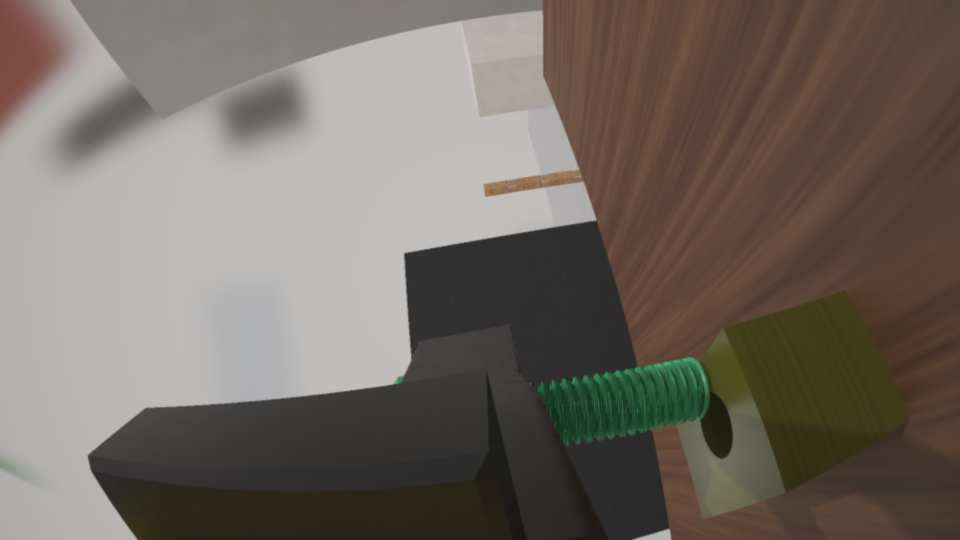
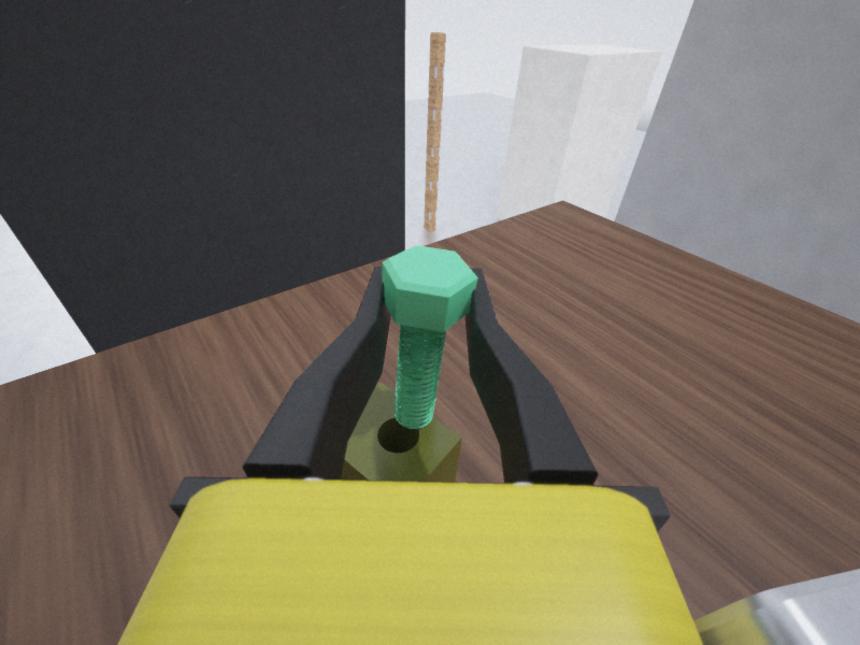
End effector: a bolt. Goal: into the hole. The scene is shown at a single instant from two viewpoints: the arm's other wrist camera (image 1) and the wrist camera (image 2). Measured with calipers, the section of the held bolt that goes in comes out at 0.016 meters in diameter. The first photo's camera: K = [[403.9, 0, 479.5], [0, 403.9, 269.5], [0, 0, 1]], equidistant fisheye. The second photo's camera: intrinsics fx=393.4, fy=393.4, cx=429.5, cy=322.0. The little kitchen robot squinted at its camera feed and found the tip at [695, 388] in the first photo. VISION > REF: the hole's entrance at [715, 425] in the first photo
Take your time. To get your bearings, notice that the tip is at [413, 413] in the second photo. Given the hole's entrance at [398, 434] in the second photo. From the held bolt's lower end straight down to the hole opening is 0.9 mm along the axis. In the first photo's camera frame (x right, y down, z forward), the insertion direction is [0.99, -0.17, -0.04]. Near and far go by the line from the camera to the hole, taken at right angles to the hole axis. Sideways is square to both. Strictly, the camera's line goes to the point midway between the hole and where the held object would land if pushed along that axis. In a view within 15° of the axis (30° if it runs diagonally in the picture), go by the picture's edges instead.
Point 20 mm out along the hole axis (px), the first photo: [636, 448]
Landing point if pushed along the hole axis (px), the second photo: [413, 415]
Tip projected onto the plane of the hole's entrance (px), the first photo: [698, 387]
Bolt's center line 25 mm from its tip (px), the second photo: [418, 370]
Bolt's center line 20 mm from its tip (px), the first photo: [619, 403]

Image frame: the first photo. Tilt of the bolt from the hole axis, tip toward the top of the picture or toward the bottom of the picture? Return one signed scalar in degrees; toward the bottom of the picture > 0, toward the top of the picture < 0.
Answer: 3

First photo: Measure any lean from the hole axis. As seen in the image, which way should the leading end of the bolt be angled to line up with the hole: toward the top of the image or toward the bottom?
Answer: top

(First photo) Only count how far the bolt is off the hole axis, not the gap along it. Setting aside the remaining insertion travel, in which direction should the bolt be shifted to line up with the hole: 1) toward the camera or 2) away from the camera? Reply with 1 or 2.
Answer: 1

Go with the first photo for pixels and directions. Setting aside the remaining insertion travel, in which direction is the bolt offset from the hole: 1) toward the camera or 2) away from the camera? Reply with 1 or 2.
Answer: 2

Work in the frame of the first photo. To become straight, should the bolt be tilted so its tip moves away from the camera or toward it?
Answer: It should be tilted so its tip moves toward the camera.

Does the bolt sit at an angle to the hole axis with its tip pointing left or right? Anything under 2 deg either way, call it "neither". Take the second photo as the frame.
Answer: Left
